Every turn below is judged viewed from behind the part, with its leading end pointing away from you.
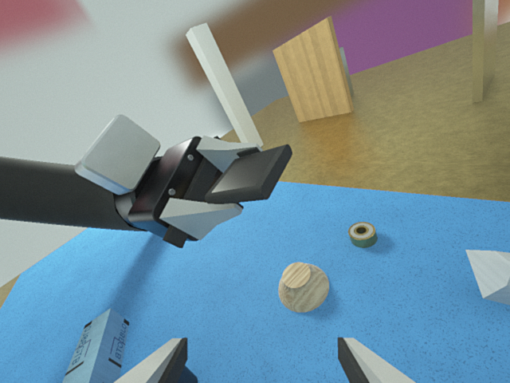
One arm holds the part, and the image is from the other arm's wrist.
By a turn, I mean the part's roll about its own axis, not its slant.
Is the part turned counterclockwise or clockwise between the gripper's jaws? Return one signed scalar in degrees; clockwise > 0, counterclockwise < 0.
-15
